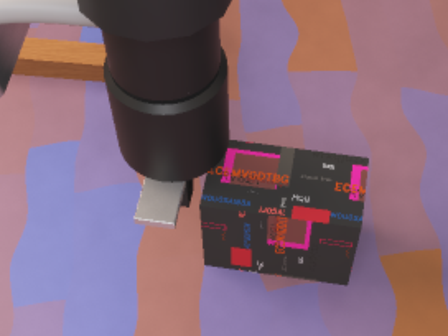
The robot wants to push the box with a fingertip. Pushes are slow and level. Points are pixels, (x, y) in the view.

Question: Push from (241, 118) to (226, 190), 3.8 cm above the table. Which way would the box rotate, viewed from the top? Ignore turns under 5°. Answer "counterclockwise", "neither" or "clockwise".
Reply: counterclockwise
